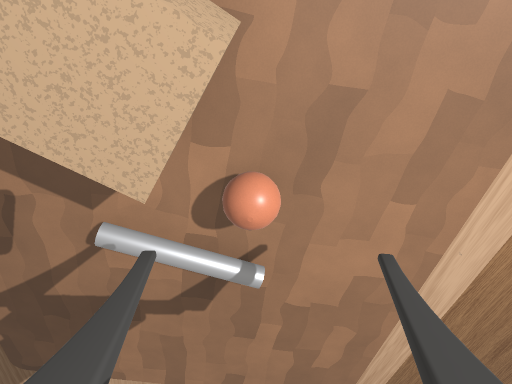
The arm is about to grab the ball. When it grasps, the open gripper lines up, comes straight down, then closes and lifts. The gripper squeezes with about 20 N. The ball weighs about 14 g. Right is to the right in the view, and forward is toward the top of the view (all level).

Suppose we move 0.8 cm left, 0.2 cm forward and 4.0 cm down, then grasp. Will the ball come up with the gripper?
Yes.
